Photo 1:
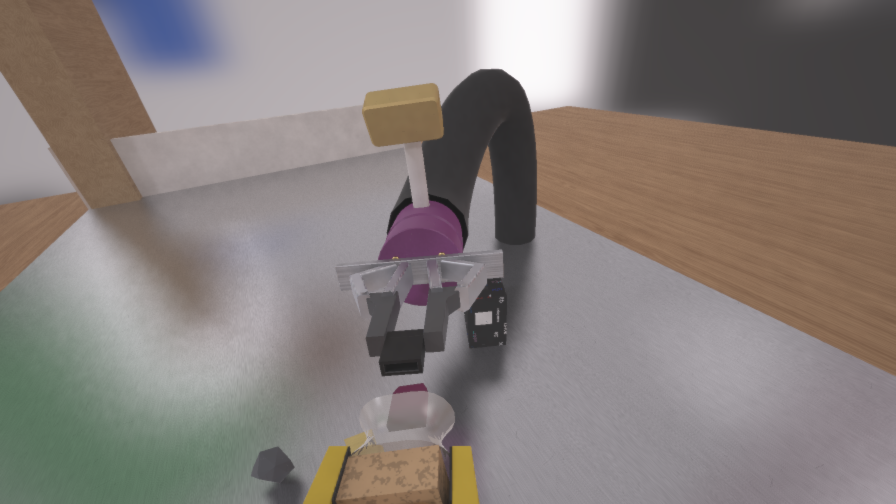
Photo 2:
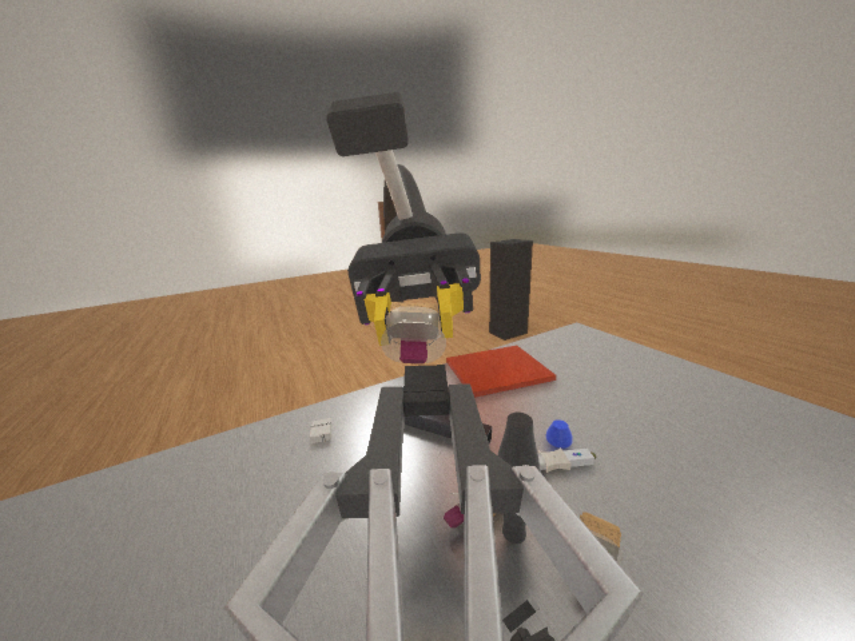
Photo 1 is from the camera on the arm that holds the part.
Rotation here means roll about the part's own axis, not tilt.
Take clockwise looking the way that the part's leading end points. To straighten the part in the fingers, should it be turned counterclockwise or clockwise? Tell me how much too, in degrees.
clockwise, 10°
